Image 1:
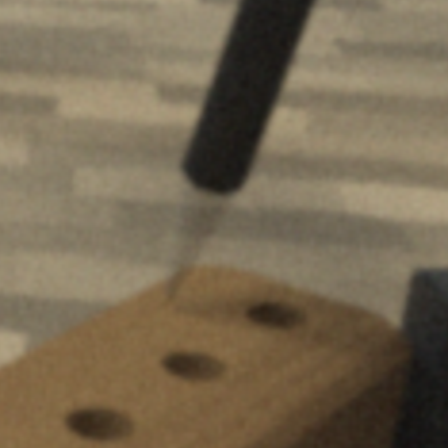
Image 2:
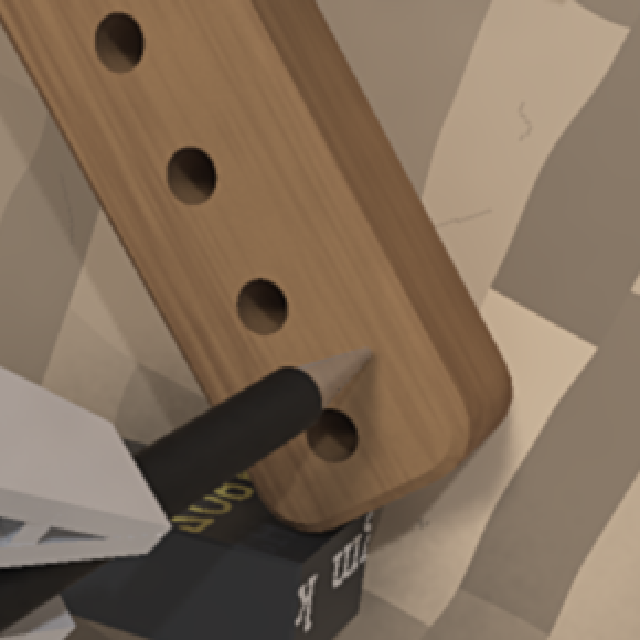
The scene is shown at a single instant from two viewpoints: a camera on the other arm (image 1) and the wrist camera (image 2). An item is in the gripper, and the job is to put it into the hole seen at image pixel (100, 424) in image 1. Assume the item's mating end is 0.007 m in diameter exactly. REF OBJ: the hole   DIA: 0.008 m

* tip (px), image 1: (168, 295)
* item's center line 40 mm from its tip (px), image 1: (273, 12)
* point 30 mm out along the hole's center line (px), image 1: (128, 177)
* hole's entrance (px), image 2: (191, 176)
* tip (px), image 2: (367, 352)
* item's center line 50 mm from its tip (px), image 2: (133, 498)
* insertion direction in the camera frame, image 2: [0.44, -0.32, 0.84]
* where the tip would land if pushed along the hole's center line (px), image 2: (372, 349)
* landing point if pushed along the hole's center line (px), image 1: (167, 307)
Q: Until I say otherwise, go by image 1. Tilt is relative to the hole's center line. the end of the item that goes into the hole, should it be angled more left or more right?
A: right
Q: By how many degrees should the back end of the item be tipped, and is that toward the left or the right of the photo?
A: 10.9°, toward the left.
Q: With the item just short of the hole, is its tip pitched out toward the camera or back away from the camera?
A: Back away from the camera
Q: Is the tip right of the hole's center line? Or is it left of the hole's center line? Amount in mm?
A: right, 6.2 mm
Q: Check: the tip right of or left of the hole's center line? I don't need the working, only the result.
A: right
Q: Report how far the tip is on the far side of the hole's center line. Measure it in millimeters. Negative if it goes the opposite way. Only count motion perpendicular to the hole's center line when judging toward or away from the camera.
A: 34.2
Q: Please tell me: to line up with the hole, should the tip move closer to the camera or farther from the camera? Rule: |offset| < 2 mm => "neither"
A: closer
